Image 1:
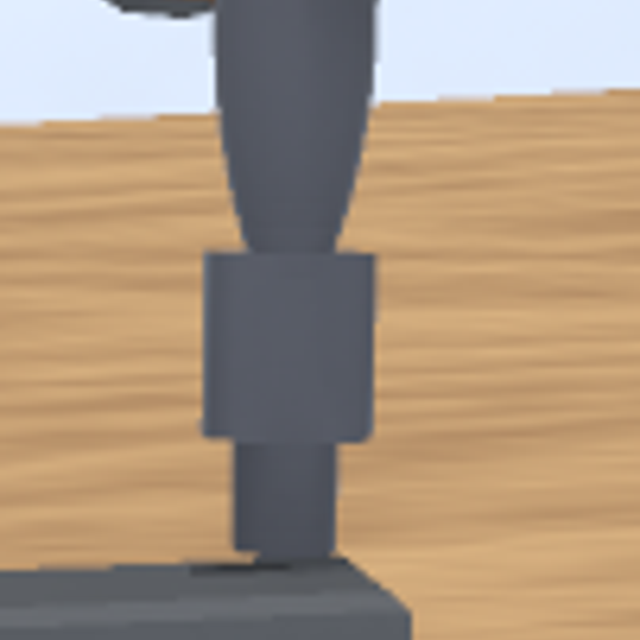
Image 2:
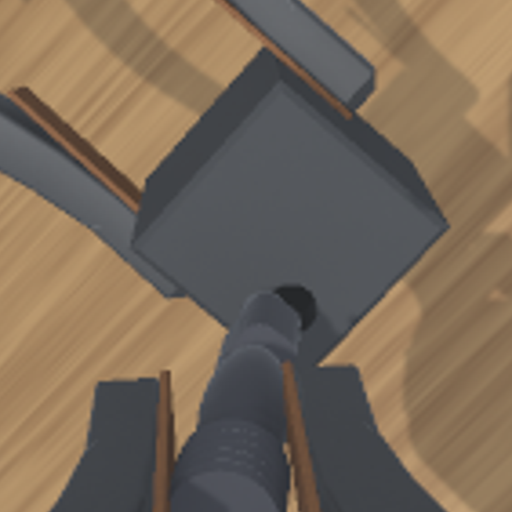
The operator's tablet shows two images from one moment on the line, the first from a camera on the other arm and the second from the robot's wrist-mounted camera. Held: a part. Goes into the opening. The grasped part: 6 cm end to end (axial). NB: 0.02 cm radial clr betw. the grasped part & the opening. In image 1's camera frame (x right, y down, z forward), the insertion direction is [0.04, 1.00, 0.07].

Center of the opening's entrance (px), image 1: [241, 568]
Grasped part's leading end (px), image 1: [283, 550]
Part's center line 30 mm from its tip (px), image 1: [294, 79]
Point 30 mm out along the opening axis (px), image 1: [222, 109]
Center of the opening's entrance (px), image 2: [291, 309]
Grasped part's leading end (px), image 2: [265, 314]
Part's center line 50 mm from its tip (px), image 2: [232, 478]
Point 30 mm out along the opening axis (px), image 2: [303, 396]
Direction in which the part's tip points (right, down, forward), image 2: [0.13, -0.21, 0.97]
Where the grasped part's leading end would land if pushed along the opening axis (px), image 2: [265, 311]
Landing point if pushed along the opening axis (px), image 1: [283, 569]

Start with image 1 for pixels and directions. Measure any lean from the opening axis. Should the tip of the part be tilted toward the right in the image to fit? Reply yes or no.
yes

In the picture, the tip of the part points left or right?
left

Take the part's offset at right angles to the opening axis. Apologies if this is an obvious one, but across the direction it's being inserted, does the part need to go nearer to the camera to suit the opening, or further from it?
further

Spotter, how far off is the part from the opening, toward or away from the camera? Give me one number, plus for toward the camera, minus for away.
+2 mm

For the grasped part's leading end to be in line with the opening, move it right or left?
Left

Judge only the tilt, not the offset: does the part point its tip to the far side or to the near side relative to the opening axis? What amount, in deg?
Far side, 4 degrees

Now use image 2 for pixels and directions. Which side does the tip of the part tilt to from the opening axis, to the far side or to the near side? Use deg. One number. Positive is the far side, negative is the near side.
1

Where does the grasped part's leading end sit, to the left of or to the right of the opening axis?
Left

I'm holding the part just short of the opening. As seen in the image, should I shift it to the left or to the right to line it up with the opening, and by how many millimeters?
To the right, 4 mm
